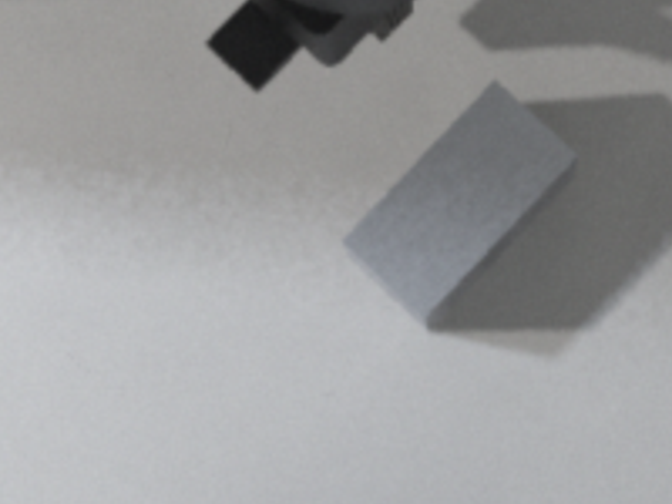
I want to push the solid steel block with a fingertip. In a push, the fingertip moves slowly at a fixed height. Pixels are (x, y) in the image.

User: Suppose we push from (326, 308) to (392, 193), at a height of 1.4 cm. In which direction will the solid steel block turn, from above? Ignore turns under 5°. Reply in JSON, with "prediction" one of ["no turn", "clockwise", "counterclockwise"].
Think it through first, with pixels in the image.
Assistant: In the image, it goes mostly up.
The center of mass is at (460, 208).
The push's line passes left of the center of mass.
Pushing up, left of the center of mass, turns it clockwise.
Answer: {"prediction": "clockwise"}
